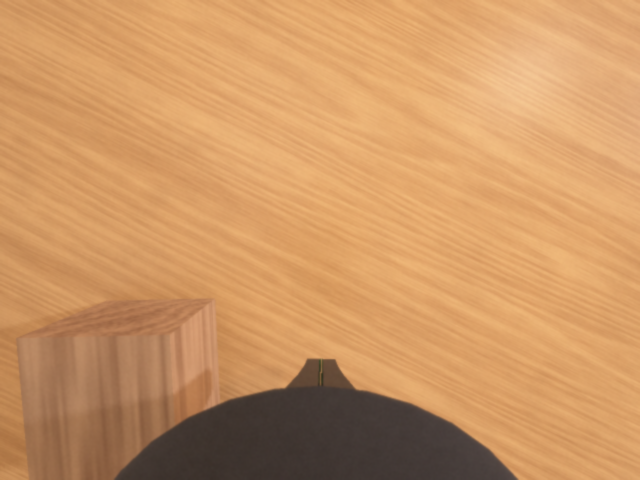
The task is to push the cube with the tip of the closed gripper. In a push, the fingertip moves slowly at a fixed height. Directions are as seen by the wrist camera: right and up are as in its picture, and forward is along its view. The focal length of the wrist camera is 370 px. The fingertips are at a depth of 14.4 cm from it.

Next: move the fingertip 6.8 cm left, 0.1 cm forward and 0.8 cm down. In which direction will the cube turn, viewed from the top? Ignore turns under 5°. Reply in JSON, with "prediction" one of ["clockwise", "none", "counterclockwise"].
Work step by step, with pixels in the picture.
The push goes from [321, 368] to [149, 387].
In the picture, it goes mostly left.
The center of mass is at [136, 376]. Projected to the push's height, it's at [124, 388].
The push's line passes through the center of mass.
Pushing left, through the center of mass, slides it with almost no turn.
Answer: {"prediction": "none"}

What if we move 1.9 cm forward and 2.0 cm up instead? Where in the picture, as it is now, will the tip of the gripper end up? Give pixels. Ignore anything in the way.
[320, 308]
